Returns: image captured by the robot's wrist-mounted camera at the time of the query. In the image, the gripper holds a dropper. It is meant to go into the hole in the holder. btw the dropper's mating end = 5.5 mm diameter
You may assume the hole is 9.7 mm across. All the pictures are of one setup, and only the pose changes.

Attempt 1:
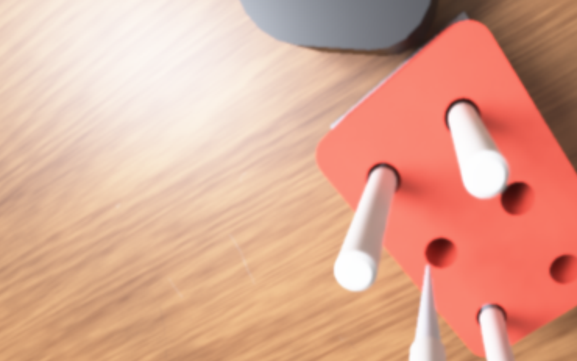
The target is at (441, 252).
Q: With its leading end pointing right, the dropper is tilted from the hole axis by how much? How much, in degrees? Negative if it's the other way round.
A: 0
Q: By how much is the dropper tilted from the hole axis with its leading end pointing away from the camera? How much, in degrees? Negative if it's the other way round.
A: -1
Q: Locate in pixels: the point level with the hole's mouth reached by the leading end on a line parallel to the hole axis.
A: (428, 253)

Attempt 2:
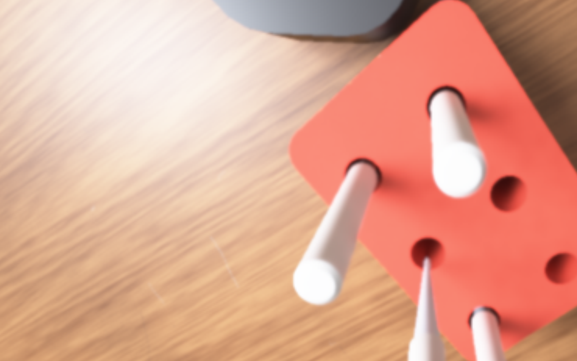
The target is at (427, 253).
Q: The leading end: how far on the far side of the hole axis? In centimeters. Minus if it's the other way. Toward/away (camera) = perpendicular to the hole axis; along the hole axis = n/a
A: 0.18
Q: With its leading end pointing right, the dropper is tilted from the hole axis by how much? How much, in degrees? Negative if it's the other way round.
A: 0
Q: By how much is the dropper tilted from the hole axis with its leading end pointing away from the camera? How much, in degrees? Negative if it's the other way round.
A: -1
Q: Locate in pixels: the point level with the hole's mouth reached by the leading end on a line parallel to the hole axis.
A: (427, 259)

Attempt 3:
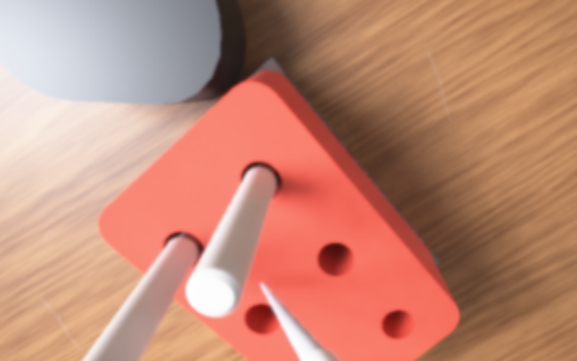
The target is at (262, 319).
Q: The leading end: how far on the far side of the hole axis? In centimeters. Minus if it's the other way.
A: -1.12
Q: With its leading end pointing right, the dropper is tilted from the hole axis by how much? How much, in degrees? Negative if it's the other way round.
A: -19
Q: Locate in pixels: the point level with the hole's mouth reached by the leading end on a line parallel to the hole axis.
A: (263, 280)
